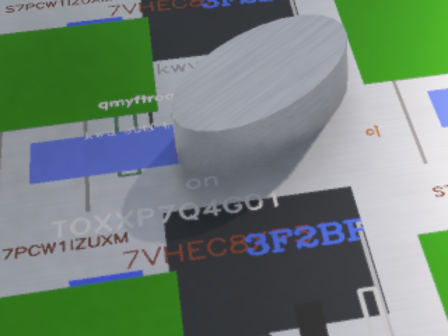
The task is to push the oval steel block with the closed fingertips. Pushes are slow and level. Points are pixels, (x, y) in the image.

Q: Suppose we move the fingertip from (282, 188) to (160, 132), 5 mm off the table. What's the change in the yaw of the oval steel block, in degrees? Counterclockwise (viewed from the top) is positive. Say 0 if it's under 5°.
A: -40
